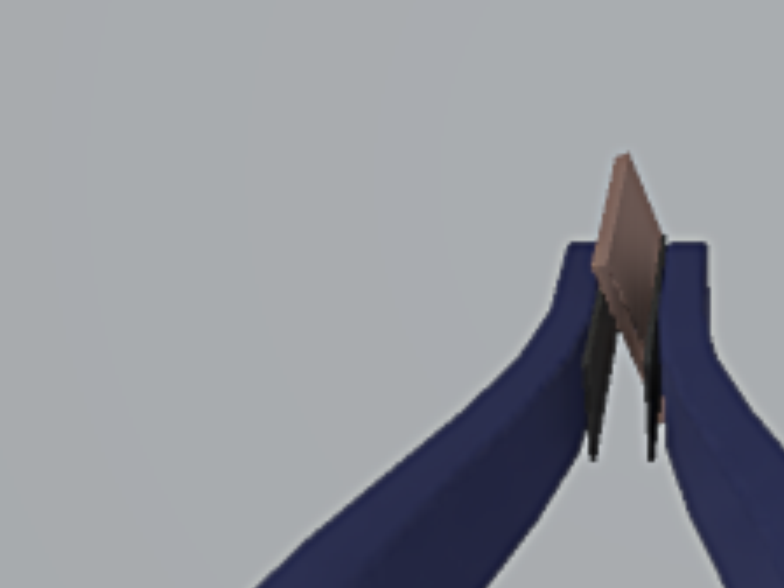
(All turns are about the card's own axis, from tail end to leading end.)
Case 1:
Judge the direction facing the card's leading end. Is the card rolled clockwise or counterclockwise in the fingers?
clockwise
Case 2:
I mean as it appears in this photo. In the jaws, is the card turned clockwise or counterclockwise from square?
counterclockwise
